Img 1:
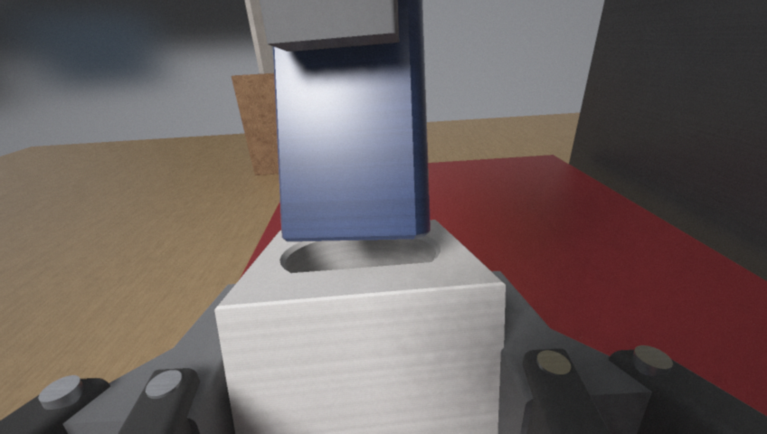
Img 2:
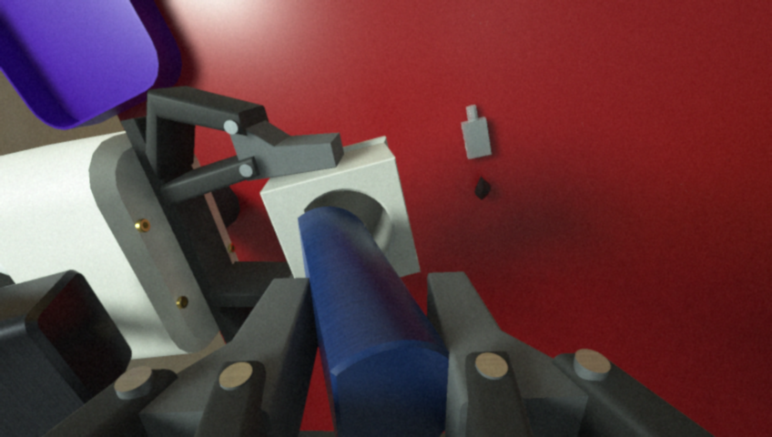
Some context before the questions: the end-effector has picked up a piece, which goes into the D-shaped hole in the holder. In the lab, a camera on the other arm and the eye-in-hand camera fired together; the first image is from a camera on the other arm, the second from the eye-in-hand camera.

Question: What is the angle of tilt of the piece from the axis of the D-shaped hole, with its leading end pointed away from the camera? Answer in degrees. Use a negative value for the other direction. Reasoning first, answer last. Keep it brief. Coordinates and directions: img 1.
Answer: If it were straight, the piece would be seen about 74° from end-on
It's seen about 85° from end-on
Its tail end leans 85 - 74 = 11° away from the camera, so its leading end points toward the camera
Final answer: -11

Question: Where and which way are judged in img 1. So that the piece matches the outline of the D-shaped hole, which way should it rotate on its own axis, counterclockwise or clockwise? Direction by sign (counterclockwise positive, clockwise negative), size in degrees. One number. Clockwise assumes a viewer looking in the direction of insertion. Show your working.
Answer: Across its leading end, its midline runs from (291, 237) to (426, 234)
Matched to the D-shaped hole, that would run from (287, 239) to (424, 233)
So it's rolled about 11° clockwise
Final answer: 11

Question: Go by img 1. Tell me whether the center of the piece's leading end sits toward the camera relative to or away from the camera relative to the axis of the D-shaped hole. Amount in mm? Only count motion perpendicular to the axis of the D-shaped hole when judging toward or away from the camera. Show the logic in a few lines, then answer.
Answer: Img 1: leading end at (357, 236), D-shaped hole at (361, 249)
Img 2: leading end at (326, 246), D-shaped hole at (346, 235)
Let g be the gap along the axis, d the offset away from img 1's camera, and s the offset to the right in img 1
s ≈ -0.6 mm
In img 1 it looks 2.7 mm out along the axis: 0.95 g + 0.31 d = 2.7
In img 2 it looks -7.1 mm across the axis (right is positive): 0.98 d + 0.22 s = -7.1
Solving: g = 5.2 mm, d = -7.1 mm
Final answer: Toward, 7.1 mm

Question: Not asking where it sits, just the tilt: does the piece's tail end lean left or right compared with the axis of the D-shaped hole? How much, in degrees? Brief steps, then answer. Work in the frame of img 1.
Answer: Leading end at (357, 236)
30 mm back along its center line: (351, 87)
If it were straight, that would be at (346, 80)
The difference has a component of 4.3 px right
At about 5.19 px/mm, that's 4.3 / 5.19 = 0.8 mm
Its tail end leans asin(0.8 / 30) = 2° that way, so its leading end points left
Final answer: Right, 2 deg

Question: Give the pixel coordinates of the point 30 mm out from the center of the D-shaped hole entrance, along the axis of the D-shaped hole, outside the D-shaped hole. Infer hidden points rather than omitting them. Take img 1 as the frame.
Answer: (351, 112)

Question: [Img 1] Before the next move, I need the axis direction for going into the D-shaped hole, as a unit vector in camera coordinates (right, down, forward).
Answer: [0.05, 0.98, 0.21]

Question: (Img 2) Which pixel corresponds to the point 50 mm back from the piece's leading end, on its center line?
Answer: (362, 347)

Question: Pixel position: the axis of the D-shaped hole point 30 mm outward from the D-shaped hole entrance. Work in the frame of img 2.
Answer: (349, 282)

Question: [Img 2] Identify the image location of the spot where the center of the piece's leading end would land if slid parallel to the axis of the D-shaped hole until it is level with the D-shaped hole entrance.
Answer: (327, 239)

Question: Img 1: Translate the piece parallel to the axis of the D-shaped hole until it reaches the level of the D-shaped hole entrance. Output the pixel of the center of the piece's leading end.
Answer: (359, 260)
